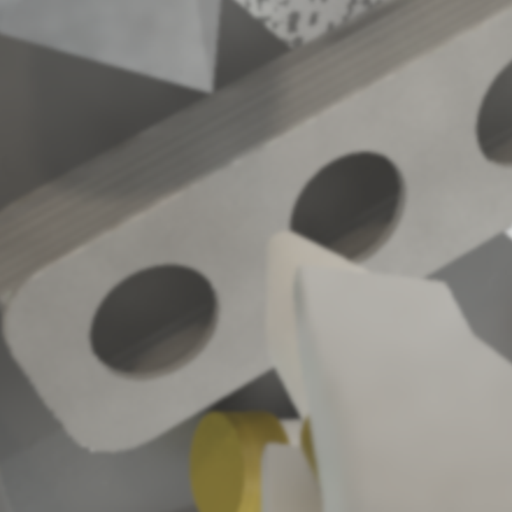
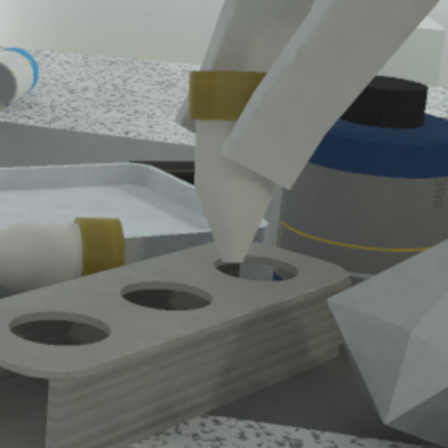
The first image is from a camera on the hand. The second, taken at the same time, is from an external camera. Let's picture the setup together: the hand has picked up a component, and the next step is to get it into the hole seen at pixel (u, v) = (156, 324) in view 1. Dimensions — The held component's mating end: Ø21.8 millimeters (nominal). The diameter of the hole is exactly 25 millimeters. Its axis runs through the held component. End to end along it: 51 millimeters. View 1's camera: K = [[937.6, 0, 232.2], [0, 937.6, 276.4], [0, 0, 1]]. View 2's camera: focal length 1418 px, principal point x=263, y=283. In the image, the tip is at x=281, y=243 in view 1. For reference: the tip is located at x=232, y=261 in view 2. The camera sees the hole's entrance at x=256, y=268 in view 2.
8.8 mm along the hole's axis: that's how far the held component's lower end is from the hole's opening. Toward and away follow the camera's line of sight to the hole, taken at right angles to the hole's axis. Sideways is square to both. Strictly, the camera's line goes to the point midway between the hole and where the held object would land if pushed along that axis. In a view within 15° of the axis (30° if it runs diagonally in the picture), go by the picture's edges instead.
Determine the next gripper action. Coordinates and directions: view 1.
Swing the component's back end 8° right and 8° to the near side, pivoting on its tip. Shift the component 26 mm left and 4 mm to the far side. Then push it straight in.
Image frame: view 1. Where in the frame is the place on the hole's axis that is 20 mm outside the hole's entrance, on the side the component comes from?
x=197, y=389
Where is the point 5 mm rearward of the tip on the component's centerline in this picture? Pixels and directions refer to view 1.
x=293, y=262
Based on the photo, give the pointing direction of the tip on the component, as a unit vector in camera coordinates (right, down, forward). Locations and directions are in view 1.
[-0.35, -0.66, 0.66]
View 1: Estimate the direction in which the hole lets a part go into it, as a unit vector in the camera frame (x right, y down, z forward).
[-0.40, -0.50, 0.77]
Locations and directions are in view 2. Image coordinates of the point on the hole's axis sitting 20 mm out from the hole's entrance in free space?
x=263, y=201
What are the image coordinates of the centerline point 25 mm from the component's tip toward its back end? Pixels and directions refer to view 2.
x=235, y=169
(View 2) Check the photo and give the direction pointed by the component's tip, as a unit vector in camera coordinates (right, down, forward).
[-0.03, 0.99, 0.11]
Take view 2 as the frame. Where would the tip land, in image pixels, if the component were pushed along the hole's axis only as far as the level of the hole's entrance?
x=229, y=292
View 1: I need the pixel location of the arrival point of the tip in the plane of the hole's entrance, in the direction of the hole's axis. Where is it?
x=259, y=220
